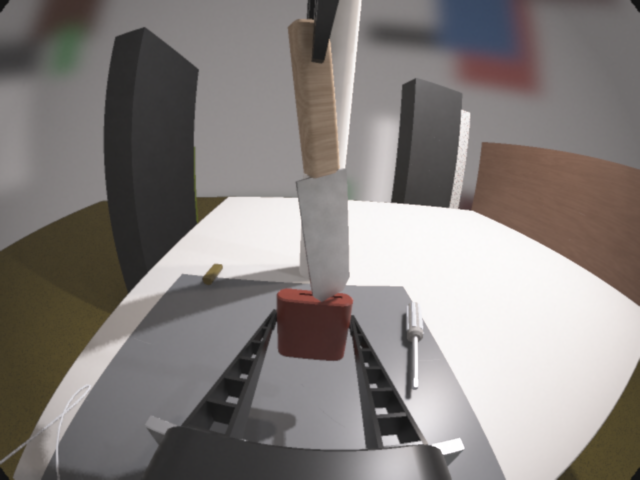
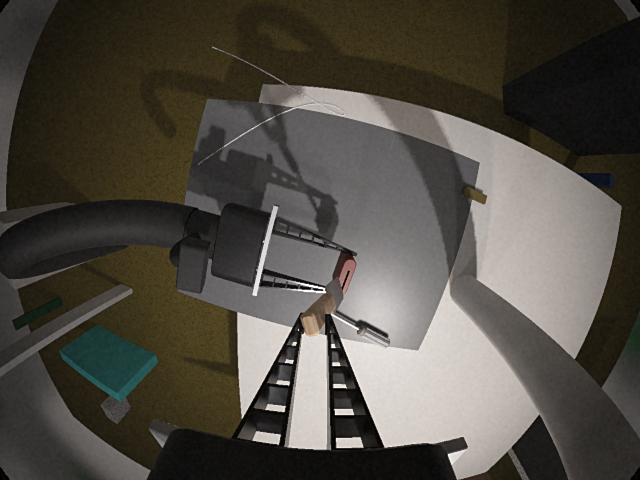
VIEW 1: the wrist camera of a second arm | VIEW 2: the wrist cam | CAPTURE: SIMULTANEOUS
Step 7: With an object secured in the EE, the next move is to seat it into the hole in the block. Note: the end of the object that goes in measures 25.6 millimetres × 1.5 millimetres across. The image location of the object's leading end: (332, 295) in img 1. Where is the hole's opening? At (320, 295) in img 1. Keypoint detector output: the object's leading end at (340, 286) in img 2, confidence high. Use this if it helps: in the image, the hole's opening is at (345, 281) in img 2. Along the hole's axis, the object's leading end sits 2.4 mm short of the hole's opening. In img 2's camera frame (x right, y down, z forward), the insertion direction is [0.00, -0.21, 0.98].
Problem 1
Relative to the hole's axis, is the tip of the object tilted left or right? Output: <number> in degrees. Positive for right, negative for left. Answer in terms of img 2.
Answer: 9
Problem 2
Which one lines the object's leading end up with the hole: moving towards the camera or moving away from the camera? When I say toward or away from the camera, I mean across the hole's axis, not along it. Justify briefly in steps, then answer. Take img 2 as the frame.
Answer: Img 2: tip at (340, 286), hole at (345, 281)
Img 1: tip at (332, 295), hole at (320, 295)
Let g be the gap along the axis, d the offset away from img 2's camera, and s the offset to the right in img 2
s ≈ -6.1 mm
In img 2 it looks 4.8 mm out along the axis: 0.38 g + 0.92 d + 0.03 s = 4.8
In img 1 it looks 0.5 mm out along the axis: 0.86 g + 0.27 d + 0.43 s = 0.5
Solving: g = 2.2 mm, d = 4.5 mm
Final answer: Towards
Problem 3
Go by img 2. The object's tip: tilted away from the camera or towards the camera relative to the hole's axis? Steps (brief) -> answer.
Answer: Tip at (340, 286)
50 mm back along its center line: (333, 295)
If it were straight, that would be at (344, 306)
The difference has a component of 12.2 px towards the camera
At about 0.93 px/mm, that's 12.2 / 0.93 = 13.1 mm
Its back end leans asin(13.1 / 50) = 15° that way, so its tip points away from the camera
Final answer: Away
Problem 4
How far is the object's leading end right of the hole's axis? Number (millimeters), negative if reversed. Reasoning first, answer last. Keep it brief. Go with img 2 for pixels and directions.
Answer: Tip at (340, 286), hole at (345, 281)
Gap along the axis ≈ 2.4 mm
Pushed straight in, it lands at (340, 285)
Its miss has a component of 5.3 px left
Scale that way ≈ 0.87 px/mm
Offset = 5.3 / 0.87 = 6.1 mm
Final answer: -6.1
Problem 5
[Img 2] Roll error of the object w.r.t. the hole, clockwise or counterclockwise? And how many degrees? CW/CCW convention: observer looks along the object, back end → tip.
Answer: Counterclockwise, 35 deg
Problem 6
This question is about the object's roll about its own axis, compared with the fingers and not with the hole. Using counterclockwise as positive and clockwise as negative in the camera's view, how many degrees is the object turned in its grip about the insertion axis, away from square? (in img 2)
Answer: +20°
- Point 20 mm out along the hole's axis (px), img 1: (323, 266)
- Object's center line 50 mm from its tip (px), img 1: (326, 222)
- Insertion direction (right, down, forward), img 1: [-0.07, 0.95, 0.30]
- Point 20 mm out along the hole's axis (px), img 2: (346, 287)
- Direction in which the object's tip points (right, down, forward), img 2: [0.22, 0.02, 0.98]
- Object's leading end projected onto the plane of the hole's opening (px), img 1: (331, 299)
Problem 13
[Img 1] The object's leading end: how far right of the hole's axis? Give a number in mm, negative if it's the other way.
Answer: 7.0
